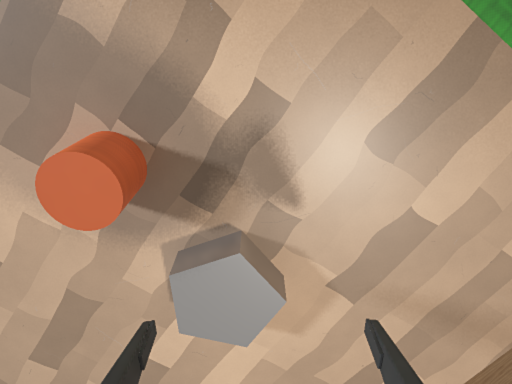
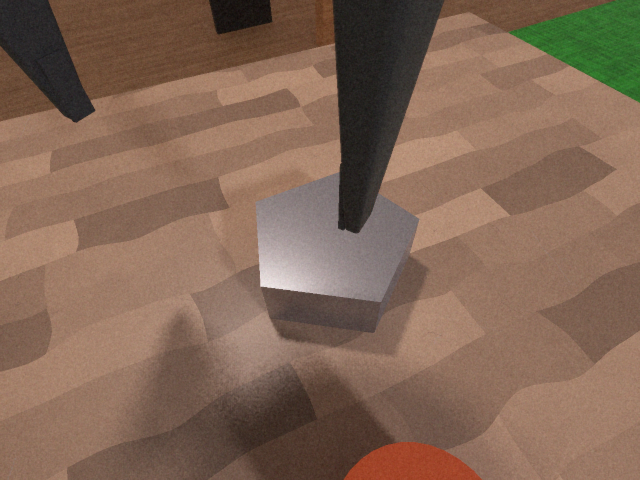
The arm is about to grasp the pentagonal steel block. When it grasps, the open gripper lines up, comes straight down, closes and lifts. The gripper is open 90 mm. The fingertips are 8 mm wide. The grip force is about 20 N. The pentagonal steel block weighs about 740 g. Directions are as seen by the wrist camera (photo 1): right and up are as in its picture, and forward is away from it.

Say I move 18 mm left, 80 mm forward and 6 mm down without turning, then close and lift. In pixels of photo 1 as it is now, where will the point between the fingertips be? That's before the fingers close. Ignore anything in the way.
[230, 289]

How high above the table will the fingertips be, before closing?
12 mm

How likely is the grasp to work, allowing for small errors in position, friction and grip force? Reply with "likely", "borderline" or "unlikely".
likely
